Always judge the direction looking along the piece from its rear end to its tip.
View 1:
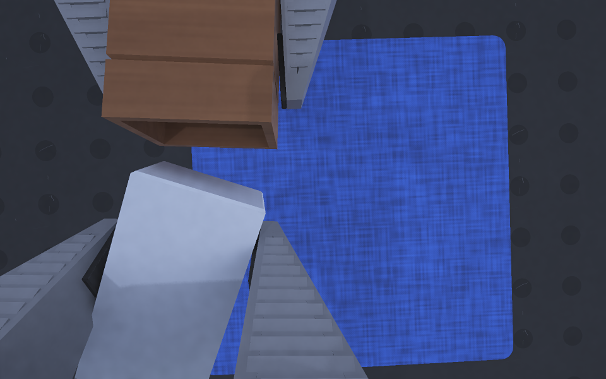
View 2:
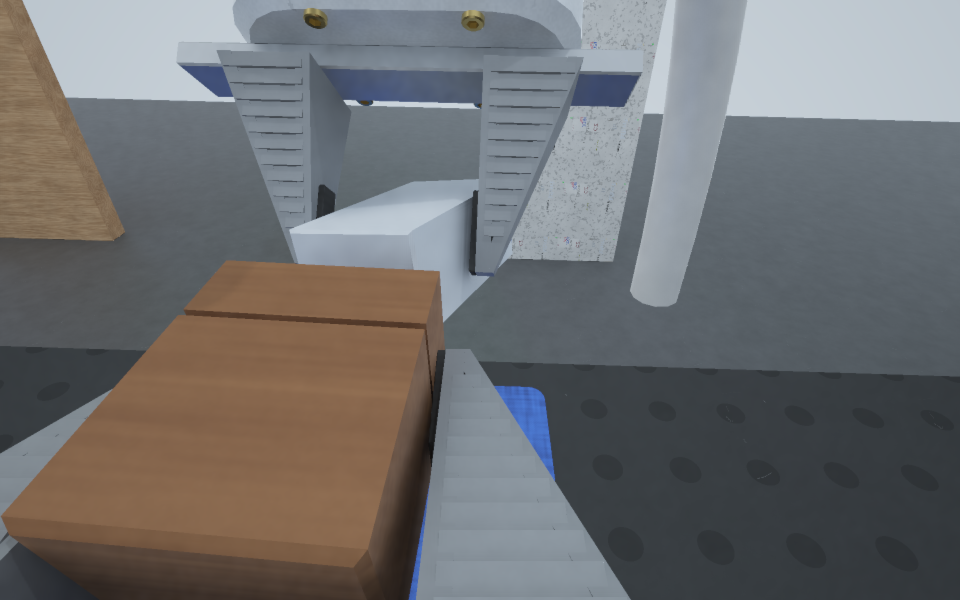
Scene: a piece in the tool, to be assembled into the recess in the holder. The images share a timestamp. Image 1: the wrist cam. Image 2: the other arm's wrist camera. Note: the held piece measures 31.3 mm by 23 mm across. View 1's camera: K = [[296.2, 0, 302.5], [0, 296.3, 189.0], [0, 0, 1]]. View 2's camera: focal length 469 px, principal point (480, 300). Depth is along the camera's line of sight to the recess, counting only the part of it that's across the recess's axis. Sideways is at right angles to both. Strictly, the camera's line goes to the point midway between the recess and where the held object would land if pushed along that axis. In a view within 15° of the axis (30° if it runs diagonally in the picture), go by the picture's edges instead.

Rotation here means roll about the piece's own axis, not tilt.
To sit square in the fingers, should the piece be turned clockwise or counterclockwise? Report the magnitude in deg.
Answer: Counterclockwise, 7.7 degrees
